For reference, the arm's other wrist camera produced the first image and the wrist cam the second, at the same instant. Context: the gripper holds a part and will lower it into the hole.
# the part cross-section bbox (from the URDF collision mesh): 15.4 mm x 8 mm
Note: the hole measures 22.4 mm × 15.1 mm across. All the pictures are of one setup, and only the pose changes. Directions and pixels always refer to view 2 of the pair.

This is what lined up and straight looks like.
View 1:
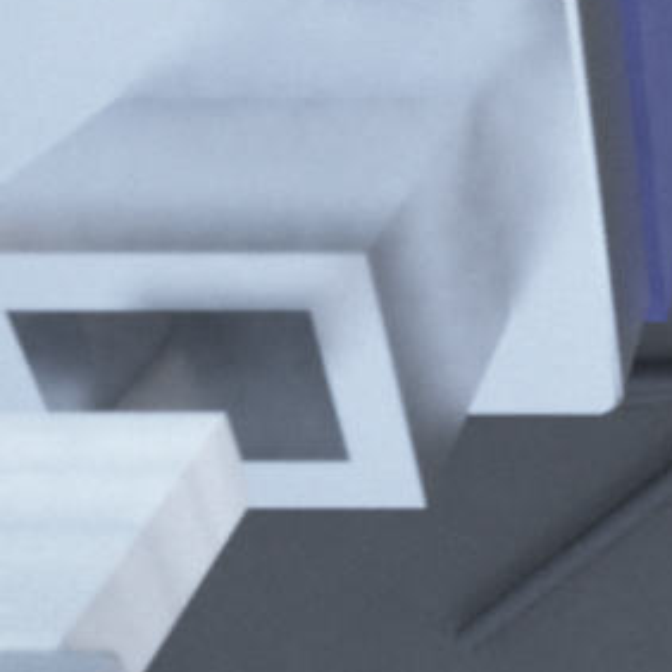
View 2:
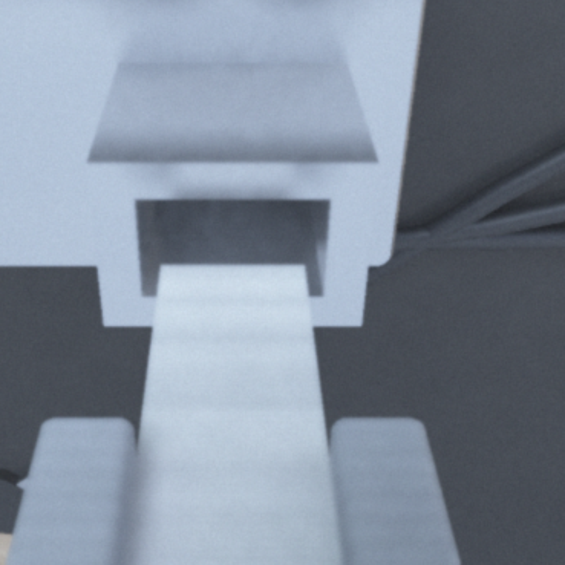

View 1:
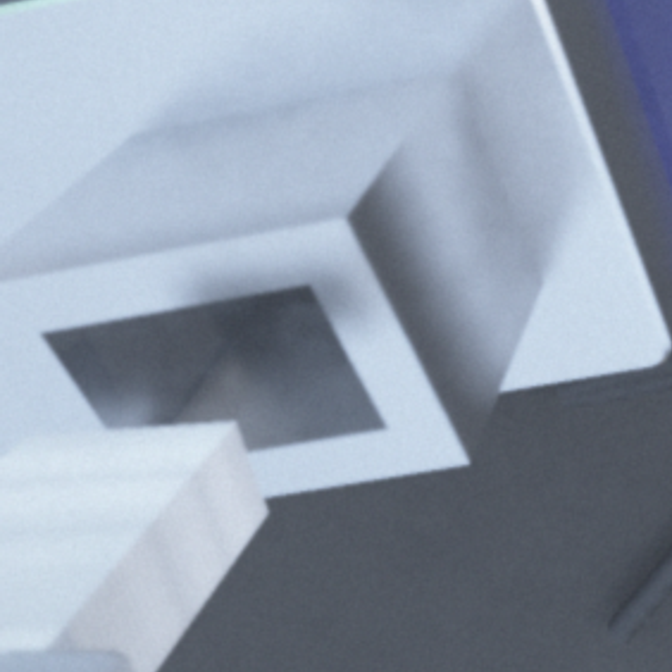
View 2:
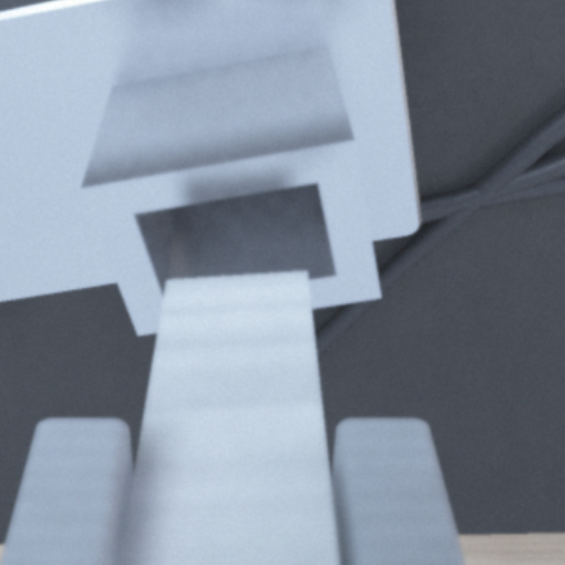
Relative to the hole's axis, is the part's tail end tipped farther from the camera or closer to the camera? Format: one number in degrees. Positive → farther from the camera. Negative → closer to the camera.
-5
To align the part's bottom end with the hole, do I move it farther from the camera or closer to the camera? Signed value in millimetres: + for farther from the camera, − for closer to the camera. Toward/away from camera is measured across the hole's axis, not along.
0.2
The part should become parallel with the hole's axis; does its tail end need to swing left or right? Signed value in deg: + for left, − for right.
-2
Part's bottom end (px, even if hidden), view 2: (240, 299)

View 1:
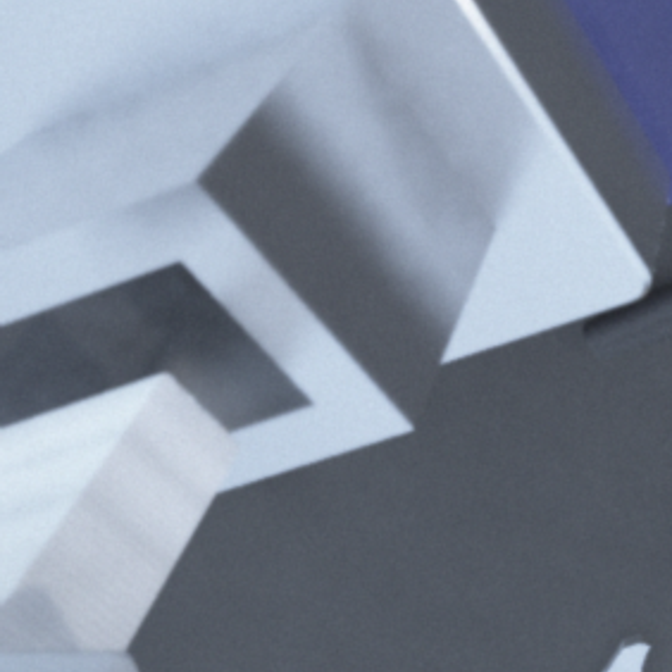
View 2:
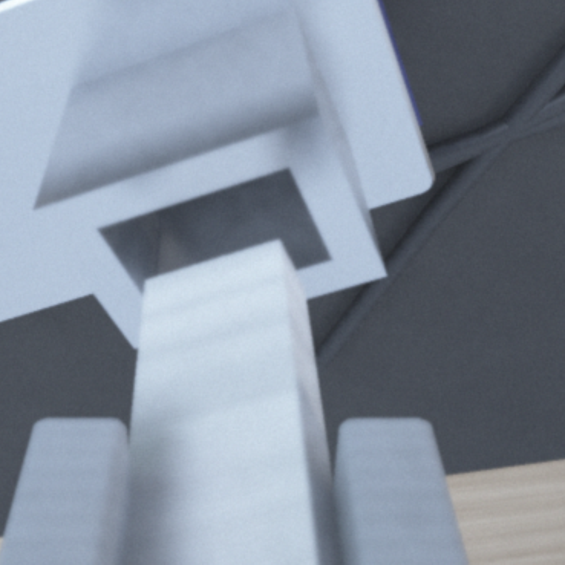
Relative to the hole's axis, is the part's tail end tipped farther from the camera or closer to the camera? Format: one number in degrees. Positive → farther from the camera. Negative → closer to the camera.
0
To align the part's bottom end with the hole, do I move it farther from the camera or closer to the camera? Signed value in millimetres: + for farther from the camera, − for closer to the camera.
-2.1
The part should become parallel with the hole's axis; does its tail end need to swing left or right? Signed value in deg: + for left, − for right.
0
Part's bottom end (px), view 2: (225, 277)
